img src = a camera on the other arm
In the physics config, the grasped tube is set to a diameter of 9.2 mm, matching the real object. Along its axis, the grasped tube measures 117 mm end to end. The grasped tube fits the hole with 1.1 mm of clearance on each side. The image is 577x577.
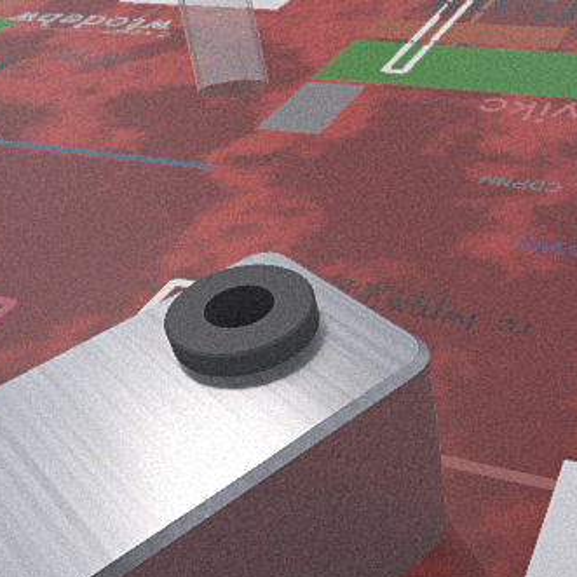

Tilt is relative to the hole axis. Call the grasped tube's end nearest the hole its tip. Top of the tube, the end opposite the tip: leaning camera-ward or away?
Away
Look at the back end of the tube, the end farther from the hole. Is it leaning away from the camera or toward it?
Away
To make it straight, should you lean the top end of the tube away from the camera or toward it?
toward
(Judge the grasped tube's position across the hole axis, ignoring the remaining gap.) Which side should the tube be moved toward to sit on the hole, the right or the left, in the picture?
left
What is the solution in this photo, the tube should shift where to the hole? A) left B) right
A
